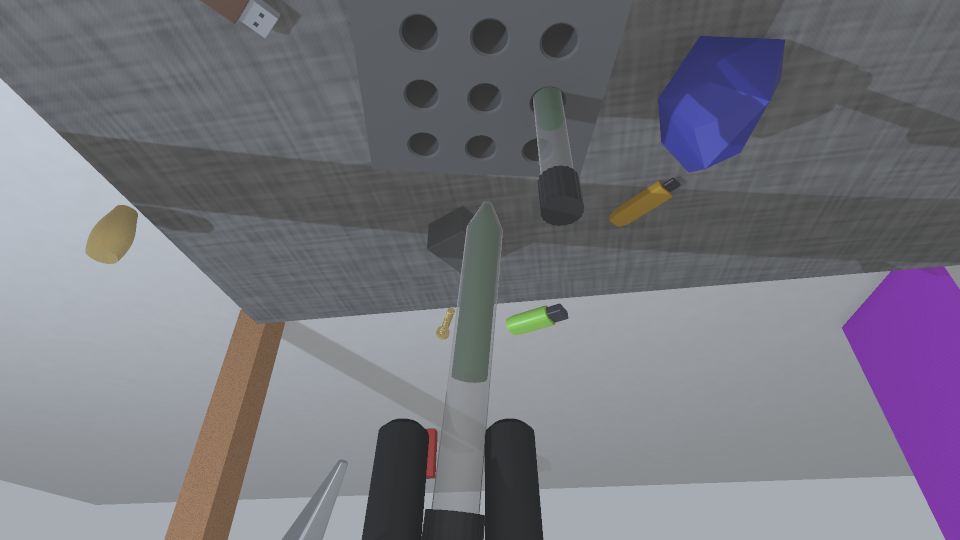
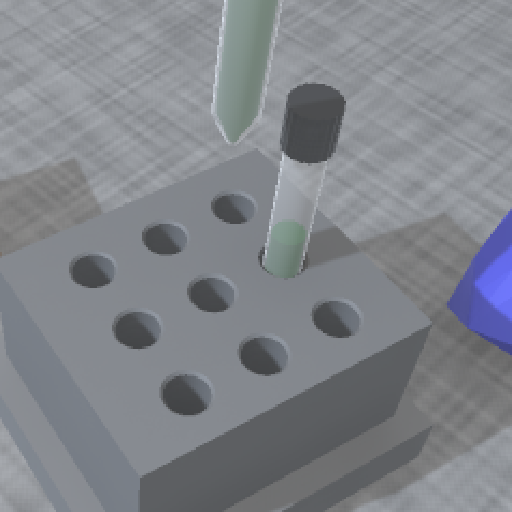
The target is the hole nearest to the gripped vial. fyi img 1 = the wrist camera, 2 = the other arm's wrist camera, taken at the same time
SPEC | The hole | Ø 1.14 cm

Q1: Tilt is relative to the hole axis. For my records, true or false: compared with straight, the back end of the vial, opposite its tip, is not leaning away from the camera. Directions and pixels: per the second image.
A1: True
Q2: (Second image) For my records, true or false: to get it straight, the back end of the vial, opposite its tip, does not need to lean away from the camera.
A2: False
